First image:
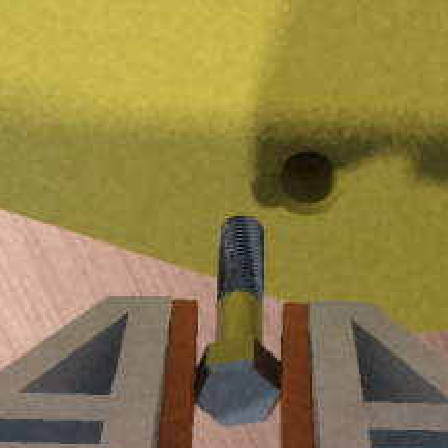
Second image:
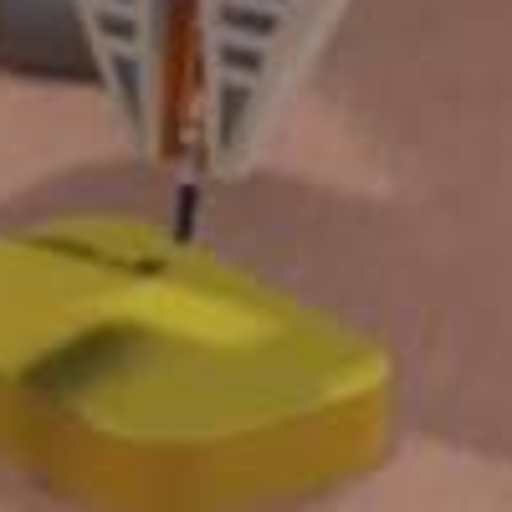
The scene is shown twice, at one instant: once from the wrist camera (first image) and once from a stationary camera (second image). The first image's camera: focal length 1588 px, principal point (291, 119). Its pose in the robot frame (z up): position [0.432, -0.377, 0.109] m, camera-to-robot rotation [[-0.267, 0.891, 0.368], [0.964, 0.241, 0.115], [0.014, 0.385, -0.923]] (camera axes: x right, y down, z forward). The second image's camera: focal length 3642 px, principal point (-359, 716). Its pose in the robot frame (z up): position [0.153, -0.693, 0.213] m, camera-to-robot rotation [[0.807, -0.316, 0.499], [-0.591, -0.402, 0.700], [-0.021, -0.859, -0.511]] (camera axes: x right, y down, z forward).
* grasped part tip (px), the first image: (241, 232)
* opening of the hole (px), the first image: (308, 181)
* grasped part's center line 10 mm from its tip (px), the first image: (239, 324)
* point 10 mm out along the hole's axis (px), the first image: (312, 249)
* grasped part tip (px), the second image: (182, 242)
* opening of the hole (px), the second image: (144, 262)
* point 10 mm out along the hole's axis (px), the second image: (148, 194)
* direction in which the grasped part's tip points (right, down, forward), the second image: [-0.06, 0.91, 0.42]
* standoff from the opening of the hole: 3 mm
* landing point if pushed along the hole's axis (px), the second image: (180, 265)
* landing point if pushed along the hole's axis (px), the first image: (242, 209)
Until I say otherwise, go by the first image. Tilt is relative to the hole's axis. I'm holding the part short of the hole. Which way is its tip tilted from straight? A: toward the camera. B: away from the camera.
A
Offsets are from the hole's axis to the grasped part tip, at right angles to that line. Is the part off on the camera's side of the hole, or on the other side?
the other side
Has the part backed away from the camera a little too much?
Yes
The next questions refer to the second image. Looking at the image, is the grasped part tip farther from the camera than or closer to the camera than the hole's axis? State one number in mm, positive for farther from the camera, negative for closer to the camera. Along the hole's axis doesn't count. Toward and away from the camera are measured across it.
0
